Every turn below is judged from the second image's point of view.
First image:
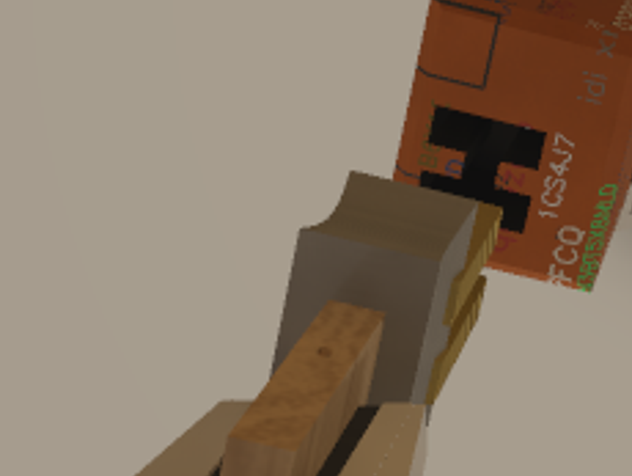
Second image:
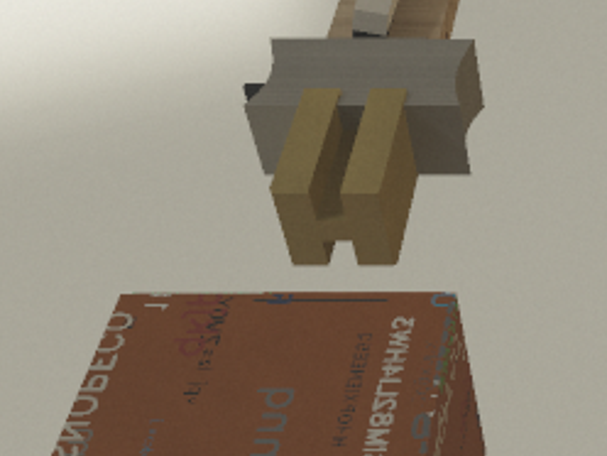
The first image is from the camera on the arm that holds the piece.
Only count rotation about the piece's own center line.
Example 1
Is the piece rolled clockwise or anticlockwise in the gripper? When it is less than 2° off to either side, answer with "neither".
anticlockwise
